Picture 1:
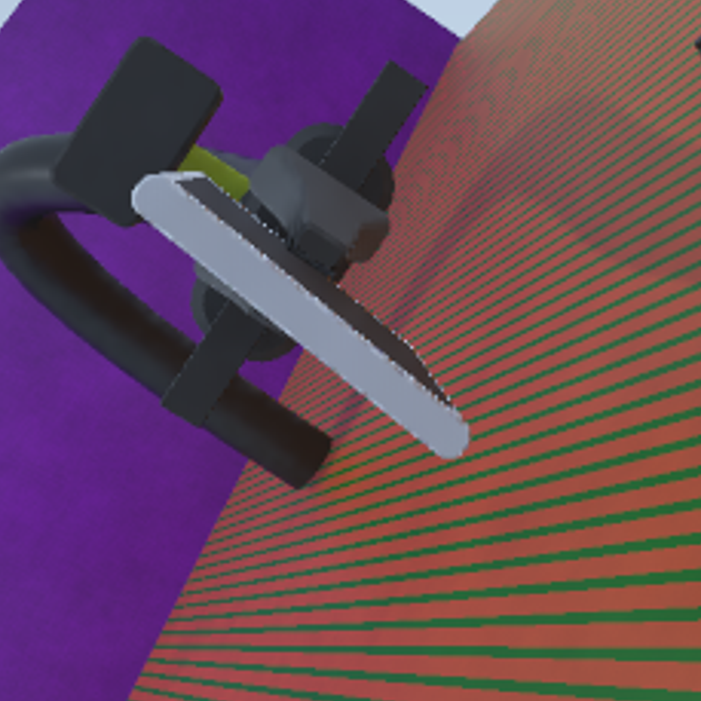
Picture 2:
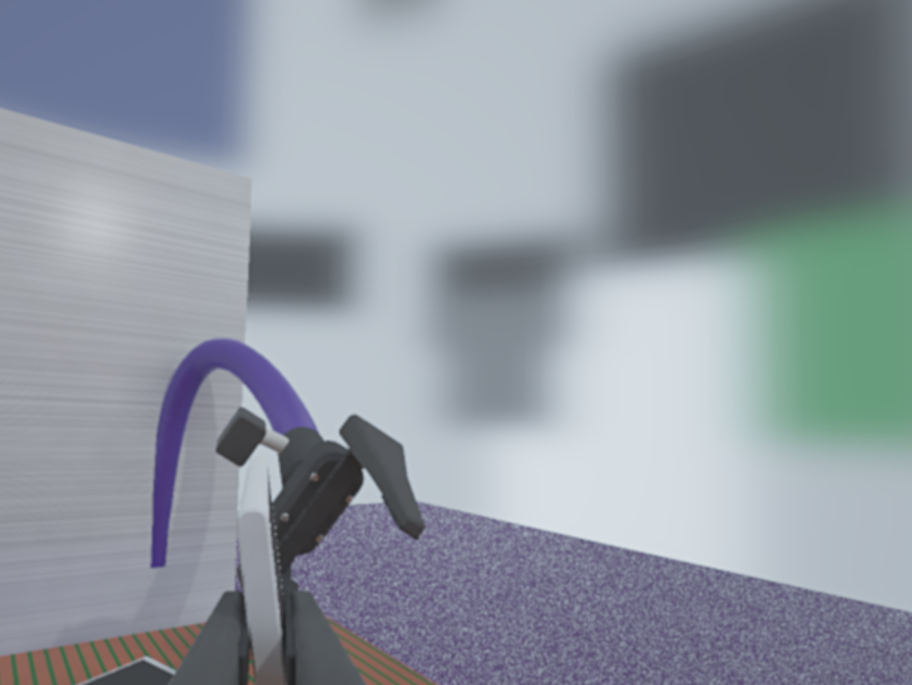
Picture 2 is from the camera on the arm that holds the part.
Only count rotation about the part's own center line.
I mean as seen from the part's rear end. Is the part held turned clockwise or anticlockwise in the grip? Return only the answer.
anticlockwise
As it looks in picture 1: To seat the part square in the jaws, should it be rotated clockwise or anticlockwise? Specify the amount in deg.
6° anticlockwise
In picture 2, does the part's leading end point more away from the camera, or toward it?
away
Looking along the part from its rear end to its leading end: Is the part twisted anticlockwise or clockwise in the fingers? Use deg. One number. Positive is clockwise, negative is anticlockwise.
-6
